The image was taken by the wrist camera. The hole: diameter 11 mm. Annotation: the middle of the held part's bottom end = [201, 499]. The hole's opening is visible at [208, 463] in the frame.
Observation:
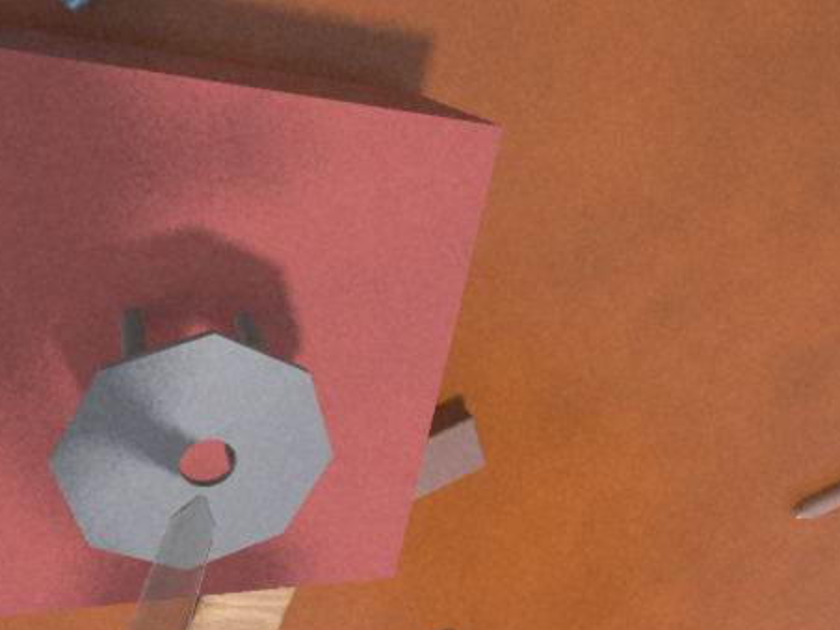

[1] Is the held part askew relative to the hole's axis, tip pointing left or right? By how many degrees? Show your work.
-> Tip at [201, 499]
20 mm back along its center line: [174, 582]
If it were straight, that would be at [215, 576]
The difference has a component of 41.9 px left
At about 6.55 px/mm, that's 41.9 / 6.55 = 6.4 mm
Its back end leans asin(6.4 / 20) = 19° that way, so its tip points right
=> Right, 19°

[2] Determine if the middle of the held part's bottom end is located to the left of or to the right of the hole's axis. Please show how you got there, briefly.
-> Tip at [201, 499], hole at [208, 463]
Gap along the axis ≈ 8.0 mm
Pushed straight in, it lands at [196, 473]
Its miss has a component of 13.4 px left
Scale that way ≈ 5.35 px/mm
Offset = 13.4 / 5.35 = 2.5 mm
=> Left

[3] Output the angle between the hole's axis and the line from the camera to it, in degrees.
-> 36°

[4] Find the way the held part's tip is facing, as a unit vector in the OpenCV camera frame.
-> [0.00, -0.42, 0.91]

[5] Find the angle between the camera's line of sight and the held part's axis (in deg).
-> 42°

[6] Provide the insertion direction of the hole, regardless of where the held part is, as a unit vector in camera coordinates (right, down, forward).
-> [-0.32, -0.39, 0.86]
